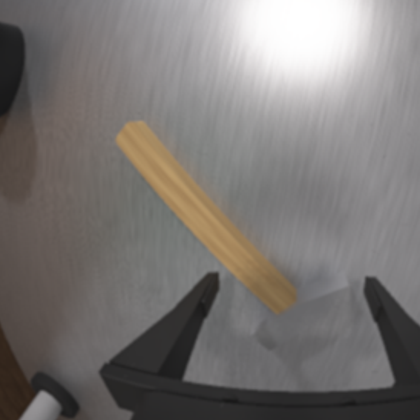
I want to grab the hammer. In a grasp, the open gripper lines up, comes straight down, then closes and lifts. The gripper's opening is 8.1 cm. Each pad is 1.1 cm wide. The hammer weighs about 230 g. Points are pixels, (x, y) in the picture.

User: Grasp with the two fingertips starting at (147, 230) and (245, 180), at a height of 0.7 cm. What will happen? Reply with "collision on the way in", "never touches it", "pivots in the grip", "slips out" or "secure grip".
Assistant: pivots in the grip
